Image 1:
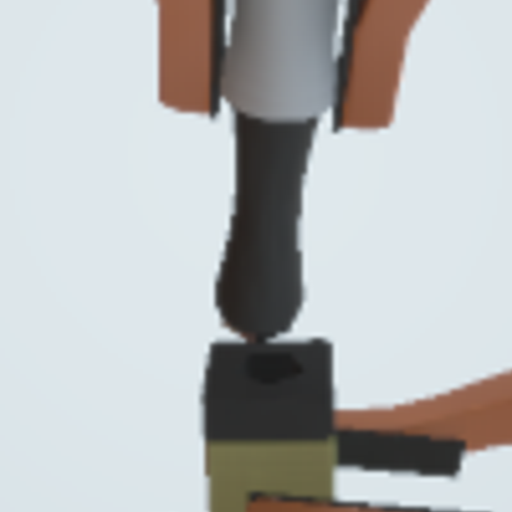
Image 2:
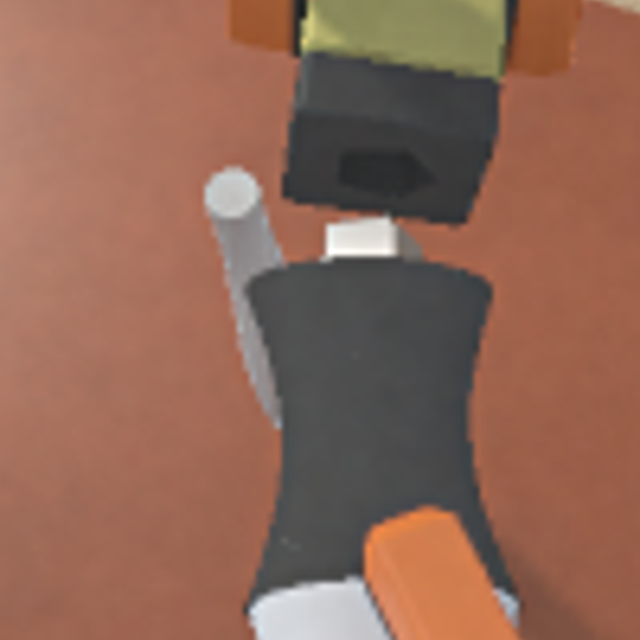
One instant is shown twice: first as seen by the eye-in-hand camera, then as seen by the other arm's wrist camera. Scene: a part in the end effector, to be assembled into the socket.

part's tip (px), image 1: [256, 324]
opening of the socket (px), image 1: [269, 367]
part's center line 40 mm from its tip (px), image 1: [279, 72]
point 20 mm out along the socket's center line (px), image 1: [264, 244]
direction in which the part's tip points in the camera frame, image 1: [-0.08, 0.90, 0.42]
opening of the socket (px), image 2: [383, 173]
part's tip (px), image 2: [367, 242]
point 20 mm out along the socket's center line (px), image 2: [362, 358]
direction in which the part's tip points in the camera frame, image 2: [-0.04, -0.80, 0.60]
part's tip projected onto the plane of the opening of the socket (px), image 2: [375, 180]
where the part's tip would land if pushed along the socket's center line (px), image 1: [258, 365]
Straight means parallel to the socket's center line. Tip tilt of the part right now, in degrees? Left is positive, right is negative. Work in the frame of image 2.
+8°
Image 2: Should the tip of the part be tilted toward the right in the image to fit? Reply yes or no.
yes
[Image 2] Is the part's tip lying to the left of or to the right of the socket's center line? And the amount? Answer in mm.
left, 1 mm
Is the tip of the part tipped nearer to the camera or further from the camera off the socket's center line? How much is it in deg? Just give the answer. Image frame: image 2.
further, 7°
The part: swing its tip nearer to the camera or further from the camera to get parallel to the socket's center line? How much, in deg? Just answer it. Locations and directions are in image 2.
nearer, 7°
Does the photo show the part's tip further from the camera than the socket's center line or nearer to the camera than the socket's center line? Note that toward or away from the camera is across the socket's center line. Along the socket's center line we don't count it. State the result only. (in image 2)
further
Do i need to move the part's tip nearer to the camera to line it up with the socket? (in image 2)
yes
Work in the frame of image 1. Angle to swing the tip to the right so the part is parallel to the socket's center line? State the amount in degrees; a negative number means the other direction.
7
